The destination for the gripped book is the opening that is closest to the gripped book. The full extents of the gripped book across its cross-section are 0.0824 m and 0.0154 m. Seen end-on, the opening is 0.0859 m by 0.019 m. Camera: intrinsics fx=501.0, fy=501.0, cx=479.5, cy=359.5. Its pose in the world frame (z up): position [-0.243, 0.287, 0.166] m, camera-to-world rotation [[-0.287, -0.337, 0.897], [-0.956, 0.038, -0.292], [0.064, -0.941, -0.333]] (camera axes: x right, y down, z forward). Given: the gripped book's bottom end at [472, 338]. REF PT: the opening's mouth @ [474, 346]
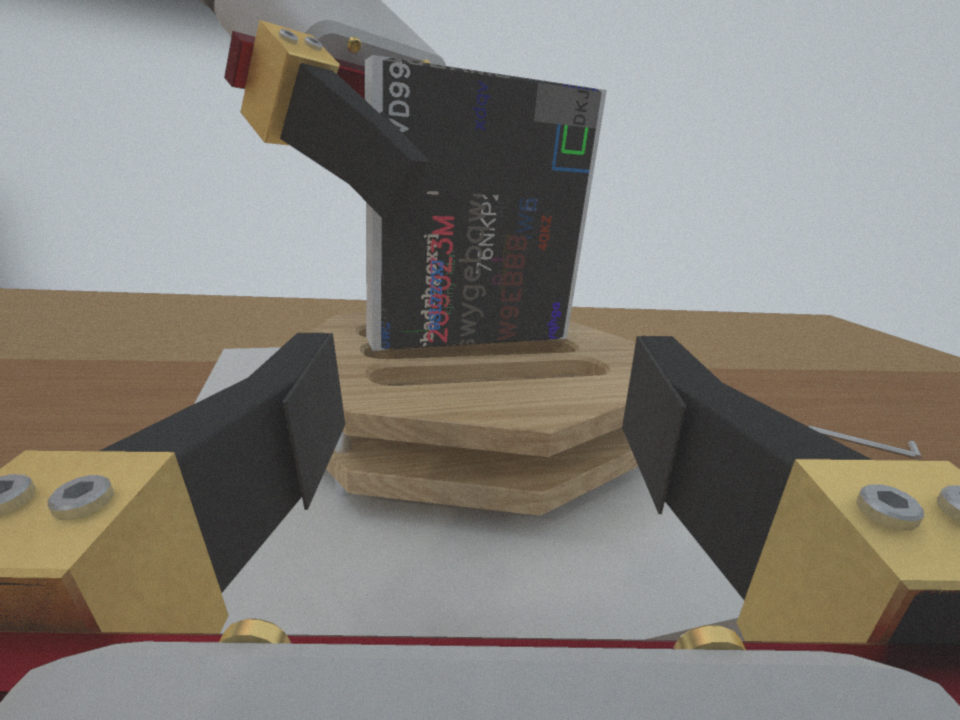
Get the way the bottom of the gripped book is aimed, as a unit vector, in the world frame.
[0.06, 0.00, -1.00]
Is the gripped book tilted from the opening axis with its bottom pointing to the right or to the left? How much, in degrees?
Left, 1.1°
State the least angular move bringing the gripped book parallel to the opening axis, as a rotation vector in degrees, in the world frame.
[0, 4, 0]
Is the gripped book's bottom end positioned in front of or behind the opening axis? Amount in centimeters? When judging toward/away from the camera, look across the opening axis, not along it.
Behind, 0.5 cm
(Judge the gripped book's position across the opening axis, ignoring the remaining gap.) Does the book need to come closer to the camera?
Yes.
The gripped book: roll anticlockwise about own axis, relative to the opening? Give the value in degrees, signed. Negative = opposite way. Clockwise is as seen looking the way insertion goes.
4.7
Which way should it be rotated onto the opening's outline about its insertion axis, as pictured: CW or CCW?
CW
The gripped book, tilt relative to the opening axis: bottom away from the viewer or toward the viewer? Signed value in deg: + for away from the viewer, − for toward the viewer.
3.5
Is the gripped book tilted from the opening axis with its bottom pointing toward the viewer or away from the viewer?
Away
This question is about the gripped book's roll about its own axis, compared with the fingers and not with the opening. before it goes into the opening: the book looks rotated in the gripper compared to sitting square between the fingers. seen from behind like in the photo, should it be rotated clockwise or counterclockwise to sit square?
counterclockwise
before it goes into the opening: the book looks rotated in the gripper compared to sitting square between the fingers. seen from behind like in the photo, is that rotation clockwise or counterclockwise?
clockwise
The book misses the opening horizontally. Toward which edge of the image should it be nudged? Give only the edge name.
right
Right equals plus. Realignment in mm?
1 mm
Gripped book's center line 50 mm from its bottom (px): [482, 210]
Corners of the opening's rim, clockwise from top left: [362, 342], [562, 337], [582, 350], [366, 358]
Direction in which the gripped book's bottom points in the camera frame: [-0.08, 0.92, 0.39]
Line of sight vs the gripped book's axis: 69.5°
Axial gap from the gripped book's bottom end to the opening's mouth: 0.2 cm
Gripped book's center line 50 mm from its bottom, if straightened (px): [480, 209]
